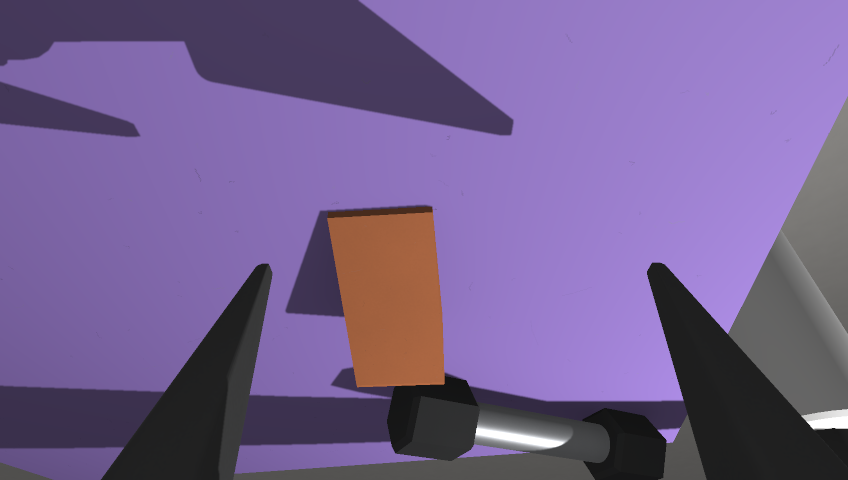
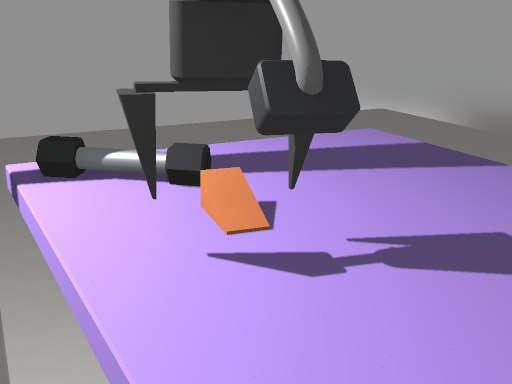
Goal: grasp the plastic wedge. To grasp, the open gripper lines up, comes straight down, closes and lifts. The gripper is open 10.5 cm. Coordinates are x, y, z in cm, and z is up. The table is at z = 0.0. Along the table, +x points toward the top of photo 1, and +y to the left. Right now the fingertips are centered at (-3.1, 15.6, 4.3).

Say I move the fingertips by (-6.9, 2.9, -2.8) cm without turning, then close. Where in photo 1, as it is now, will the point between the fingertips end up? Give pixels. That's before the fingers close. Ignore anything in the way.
(379, 312)

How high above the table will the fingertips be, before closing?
1.4 cm

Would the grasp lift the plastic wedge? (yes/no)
yes

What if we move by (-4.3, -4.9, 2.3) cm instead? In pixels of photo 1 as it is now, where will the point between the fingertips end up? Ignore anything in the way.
(612, 409)

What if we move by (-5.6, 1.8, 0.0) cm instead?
(400, 359)
